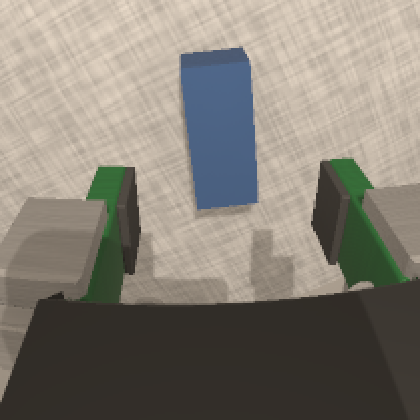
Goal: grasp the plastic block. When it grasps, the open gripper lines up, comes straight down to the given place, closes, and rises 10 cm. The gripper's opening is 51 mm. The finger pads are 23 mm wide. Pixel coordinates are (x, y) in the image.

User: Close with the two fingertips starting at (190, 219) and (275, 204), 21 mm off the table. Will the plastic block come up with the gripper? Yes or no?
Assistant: No
